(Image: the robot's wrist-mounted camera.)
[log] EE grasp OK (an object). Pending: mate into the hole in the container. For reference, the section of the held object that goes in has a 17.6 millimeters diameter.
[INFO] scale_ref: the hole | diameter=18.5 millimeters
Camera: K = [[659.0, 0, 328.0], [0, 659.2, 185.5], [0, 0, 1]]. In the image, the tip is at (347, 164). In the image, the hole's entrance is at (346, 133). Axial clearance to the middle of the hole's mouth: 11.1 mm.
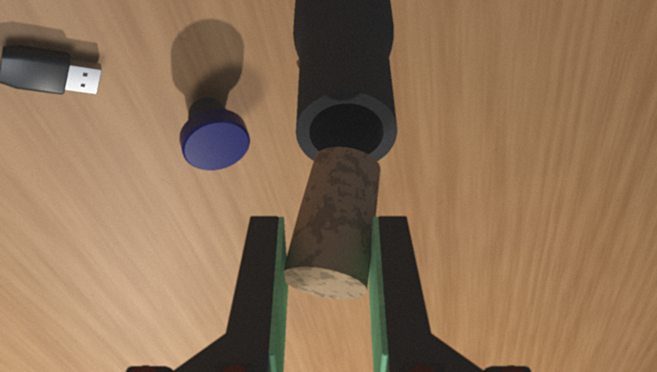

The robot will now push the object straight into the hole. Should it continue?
No. Swing the object's rear end 11.1° right and 17.1° to the near side, pivoting on its tip. Then guide it straight in.
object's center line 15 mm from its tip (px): (336, 221)
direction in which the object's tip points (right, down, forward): [0.18, -0.87, 0.46]
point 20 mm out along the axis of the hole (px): (348, 190)
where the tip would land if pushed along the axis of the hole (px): (346, 134)
